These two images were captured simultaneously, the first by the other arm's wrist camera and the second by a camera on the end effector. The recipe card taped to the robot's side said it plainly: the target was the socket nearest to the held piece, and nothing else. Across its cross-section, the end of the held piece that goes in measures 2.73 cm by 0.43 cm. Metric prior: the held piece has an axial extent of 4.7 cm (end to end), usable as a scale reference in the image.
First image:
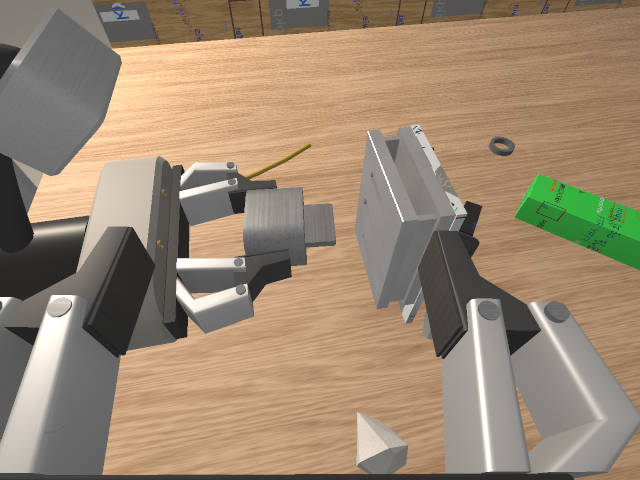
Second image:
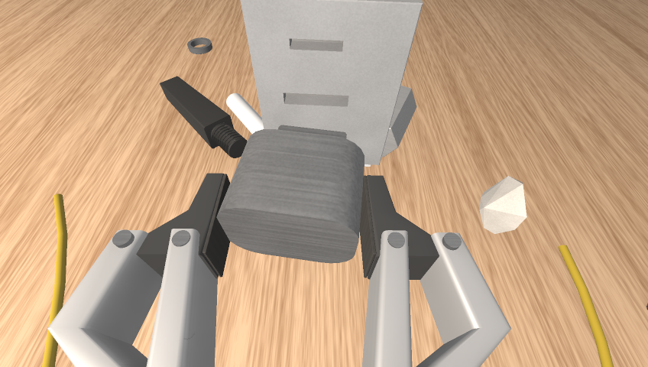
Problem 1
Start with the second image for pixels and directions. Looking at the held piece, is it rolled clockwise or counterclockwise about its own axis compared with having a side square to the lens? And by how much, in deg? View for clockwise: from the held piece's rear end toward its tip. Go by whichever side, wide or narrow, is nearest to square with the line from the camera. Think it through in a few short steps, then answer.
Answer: Across its tip, its midline runs from (281, 128) to (344, 135)
Square to the camera, that would run from (281, 124) to (344, 139)
So it's rolled about 10° counterclockwise
Final answer: 10° counterclockwise
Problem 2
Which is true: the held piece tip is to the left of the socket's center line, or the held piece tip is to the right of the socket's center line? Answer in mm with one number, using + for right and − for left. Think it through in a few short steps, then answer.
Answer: Tip at (313, 132), socket at (316, 99)
Gap along the axis ≈ 20.9 mm
Pushed straight in, it lands at (315, 100)
Its miss has a component of 0.1 px left
Scale that way ≈ 2.23 px/mm
Offset = 0.1 / 2.23 = 0.0 mm
Final answer: 0.0
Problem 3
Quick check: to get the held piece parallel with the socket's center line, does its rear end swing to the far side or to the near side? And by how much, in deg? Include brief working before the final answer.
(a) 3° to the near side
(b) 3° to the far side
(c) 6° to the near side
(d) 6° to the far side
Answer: If it were straight, the held piece would be seen about 42° from end-on
It's seen about 45° from end-on
Its rear end leans 45 - 42 = 3° to the far side, so its tip points to the near side
Final answer: a
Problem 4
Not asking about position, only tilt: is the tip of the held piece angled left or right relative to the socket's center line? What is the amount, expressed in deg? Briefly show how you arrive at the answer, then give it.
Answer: Tip at (313, 132)
30 mm back along its center line: (299, 193)
If it were straight, that would be at (307, 192)
The difference has a component of 8.7 px left
At about 2.93 px/mm, that's 8.7 / 2.93 = 3.0 mm
Its rear end leans asin(3.0 / 30) = 6° that way, so its tip points right
Final answer: 6° right
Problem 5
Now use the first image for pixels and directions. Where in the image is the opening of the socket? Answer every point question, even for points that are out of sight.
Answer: (370, 219)
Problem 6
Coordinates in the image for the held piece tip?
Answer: (334, 223)
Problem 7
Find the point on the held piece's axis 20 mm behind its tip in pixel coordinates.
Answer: (298, 225)
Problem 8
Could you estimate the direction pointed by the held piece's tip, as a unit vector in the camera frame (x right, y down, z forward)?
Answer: [1.00, -0.06, 0.01]
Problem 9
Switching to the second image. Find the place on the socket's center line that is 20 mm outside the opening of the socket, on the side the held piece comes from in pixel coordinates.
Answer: (313, 130)
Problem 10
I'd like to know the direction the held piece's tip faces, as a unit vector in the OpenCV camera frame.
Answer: [0.14, -0.80, 0.58]
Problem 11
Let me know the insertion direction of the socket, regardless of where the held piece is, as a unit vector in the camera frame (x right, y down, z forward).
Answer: [0.04, -0.79, 0.61]
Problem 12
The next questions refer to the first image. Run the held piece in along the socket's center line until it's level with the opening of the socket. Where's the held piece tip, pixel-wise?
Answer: (370, 219)
